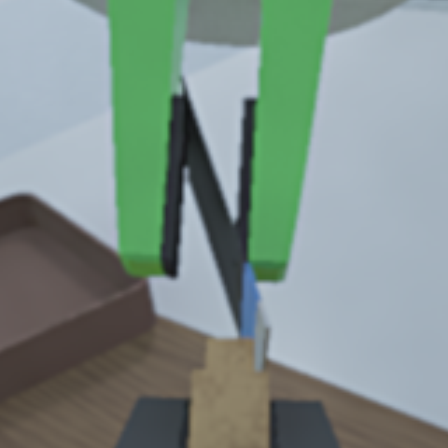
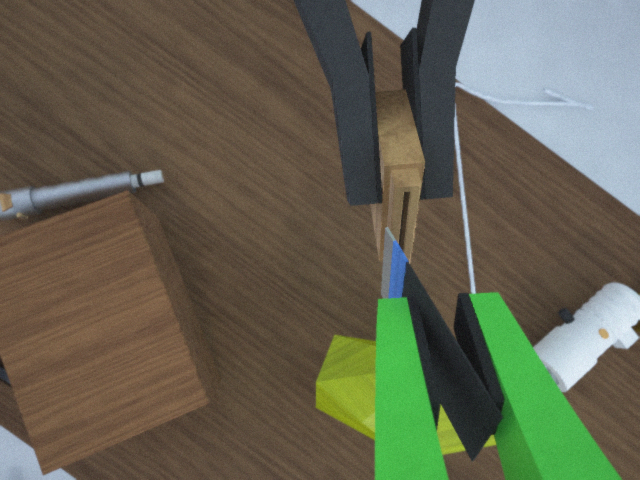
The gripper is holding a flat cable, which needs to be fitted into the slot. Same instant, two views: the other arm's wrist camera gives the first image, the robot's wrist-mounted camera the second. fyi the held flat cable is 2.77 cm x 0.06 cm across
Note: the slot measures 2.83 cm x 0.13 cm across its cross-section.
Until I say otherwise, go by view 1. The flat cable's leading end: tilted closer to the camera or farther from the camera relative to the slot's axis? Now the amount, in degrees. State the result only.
Farther, 1 deg

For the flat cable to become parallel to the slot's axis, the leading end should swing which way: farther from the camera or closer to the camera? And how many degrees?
Closer, 1 deg
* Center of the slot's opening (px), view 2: (402, 233)
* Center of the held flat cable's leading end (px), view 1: (264, 367)
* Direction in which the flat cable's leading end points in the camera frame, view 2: [-0.35, -0.73, 0.59]

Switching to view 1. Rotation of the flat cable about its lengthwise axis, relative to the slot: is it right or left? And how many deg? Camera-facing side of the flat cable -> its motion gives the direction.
0 deg
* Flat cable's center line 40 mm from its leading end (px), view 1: (192, 153)

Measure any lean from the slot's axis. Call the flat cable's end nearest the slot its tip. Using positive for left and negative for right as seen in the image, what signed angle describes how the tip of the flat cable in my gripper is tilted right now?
-17°

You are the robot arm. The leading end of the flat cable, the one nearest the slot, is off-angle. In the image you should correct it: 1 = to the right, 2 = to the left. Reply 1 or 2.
2
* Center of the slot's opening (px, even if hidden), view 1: (230, 385)
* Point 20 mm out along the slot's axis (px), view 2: (417, 306)
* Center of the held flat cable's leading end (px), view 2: (384, 263)

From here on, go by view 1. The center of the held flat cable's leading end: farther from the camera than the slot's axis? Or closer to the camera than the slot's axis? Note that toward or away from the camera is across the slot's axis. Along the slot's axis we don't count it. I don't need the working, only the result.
Farther

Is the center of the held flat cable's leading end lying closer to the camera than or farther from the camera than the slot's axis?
Farther
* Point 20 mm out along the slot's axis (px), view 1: (232, 260)
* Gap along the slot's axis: 4.9 mm
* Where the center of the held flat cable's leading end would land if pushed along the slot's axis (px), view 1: (263, 398)
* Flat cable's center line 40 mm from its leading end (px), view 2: (473, 420)
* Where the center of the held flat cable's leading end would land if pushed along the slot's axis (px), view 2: (381, 247)
